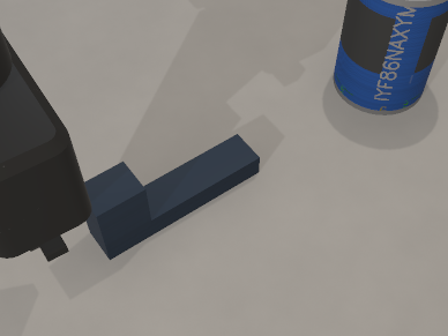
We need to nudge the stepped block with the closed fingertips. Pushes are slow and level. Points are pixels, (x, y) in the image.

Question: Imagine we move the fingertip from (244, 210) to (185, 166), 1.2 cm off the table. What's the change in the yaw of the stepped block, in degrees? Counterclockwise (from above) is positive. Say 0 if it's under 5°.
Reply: 31
